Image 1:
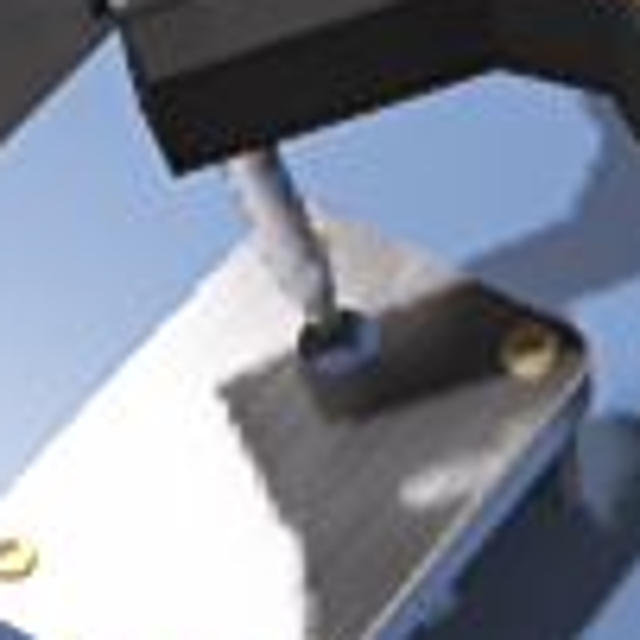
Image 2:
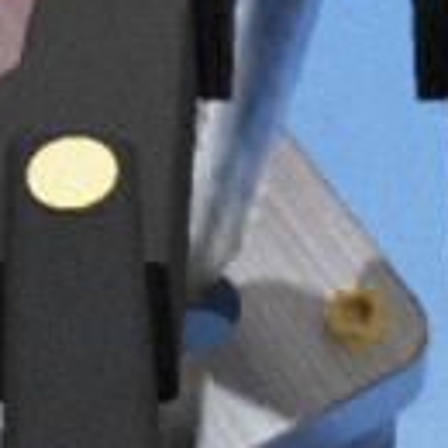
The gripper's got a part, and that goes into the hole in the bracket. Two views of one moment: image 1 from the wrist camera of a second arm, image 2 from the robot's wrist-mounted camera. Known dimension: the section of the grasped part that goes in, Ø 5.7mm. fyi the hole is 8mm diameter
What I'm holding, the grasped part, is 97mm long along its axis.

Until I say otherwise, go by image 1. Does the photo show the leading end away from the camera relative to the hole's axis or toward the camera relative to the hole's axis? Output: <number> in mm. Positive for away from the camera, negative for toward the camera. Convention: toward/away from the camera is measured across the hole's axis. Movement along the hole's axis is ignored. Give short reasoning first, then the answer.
Image 1: leading end at (334, 339), hole at (337, 339)
Image 2: leading end at (191, 303), hole at (191, 307)
Let g be the gap along the axis, d the offset away from image 1's camera, and s the offset to the right in image 1
s ≈ -0.2 mm
In image 1 it looks 0.1 mm out along the axis: 0.63 g + 0.77 d = 0.1
In image 2 it looks 0.4 mm out along the axis: 0.56 g - 0.29 d - 0.78 s = 0.4
Solving: g = 0.4 mm, d = -0.2 mm
So: -0.2
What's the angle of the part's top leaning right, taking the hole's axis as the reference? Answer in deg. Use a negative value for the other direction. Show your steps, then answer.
Leading end at (334, 339)
20 mm back along its center line: (262, 186)
If it were straight, that would be at (311, 202)
The difference has a component of 46.0 px left
At about 10.84 px/mm, that's 46.0 / 10.84 = 4.2 mm
Its top leans asin(4.2 / 20) = 12° that way, so its leading end points right
So: -12
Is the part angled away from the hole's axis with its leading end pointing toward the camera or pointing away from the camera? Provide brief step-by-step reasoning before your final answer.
If it were straight, the part would be seen about 39° from end-on
It's seen about 51° from end-on
Its top leans 51 - 39 = 12° away from the camera, so its leading end points toward the camera
So: Toward
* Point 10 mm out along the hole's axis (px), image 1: (326, 273)
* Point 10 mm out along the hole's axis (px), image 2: (186, 232)
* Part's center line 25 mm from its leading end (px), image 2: (260, 68)
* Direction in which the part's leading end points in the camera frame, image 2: [-0.24, 0.82, 0.52]
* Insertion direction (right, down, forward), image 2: [-0.01, 0.75, 0.66]
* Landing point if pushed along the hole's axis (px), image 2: (191, 305)
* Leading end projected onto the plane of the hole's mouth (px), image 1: (335, 340)
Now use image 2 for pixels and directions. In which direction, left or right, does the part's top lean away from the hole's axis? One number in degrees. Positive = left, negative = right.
-14
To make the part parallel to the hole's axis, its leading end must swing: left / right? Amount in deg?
Right, 14°
